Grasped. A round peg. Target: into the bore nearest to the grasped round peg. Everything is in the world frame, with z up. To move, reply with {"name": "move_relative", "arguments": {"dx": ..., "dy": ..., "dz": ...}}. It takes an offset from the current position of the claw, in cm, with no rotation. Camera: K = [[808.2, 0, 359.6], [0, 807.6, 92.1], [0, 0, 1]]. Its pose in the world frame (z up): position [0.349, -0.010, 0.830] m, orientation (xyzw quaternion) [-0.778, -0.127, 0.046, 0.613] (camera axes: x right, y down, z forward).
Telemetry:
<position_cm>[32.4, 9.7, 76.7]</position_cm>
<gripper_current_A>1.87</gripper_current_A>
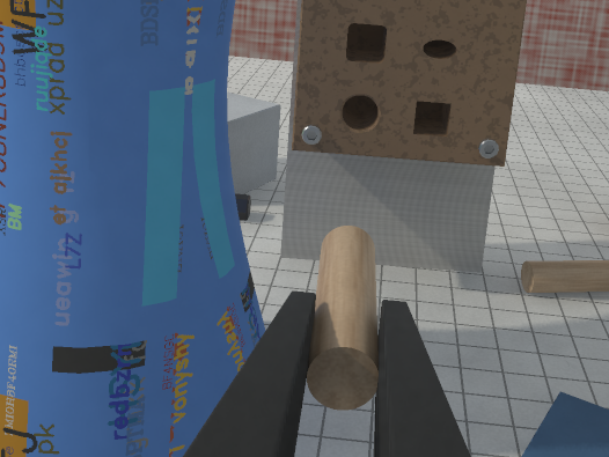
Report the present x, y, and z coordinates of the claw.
[32.4, 9.7, 76.7]

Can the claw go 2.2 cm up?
{"name": "move_relative", "arguments": {"dx": 0.0, "dy": 0.0, "dz": 2.2}}
